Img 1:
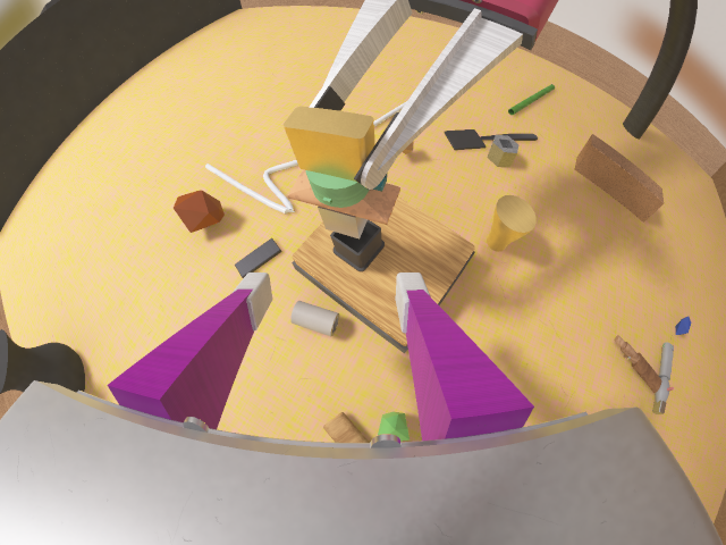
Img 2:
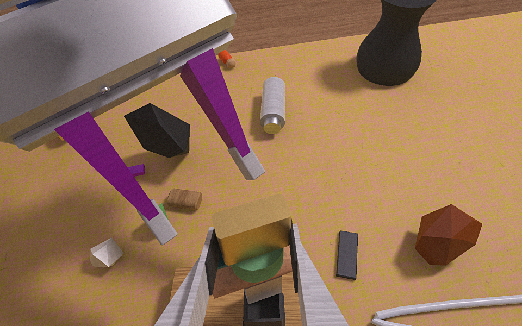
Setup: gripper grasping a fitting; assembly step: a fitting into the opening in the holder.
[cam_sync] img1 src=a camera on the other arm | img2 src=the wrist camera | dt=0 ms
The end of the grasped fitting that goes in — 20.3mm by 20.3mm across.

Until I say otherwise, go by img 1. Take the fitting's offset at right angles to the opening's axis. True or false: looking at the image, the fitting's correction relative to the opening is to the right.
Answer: True
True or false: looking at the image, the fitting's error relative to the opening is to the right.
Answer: False
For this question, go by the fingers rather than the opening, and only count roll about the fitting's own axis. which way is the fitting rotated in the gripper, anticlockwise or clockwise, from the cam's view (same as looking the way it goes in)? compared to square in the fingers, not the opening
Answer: anticlockwise
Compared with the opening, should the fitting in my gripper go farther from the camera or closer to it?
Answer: It should go farther from the camera.
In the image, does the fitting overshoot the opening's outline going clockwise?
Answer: No.
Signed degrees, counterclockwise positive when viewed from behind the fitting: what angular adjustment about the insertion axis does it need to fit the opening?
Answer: -18
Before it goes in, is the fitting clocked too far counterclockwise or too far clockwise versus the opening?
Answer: counterclockwise
